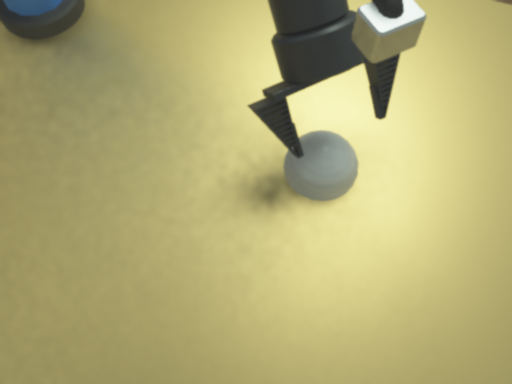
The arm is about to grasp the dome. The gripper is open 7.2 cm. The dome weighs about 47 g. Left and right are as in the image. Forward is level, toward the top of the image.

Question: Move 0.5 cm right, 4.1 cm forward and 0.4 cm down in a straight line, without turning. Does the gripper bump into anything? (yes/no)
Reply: no
